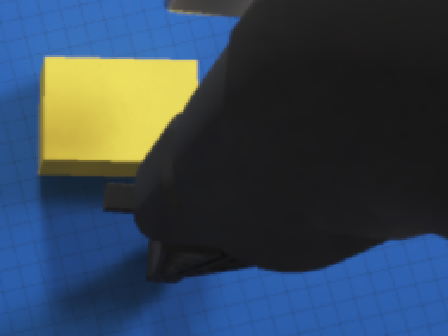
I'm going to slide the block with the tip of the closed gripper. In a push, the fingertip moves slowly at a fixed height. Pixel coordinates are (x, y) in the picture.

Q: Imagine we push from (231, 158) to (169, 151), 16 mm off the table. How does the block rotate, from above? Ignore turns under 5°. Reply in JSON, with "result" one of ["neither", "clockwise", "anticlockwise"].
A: {"result": "clockwise"}
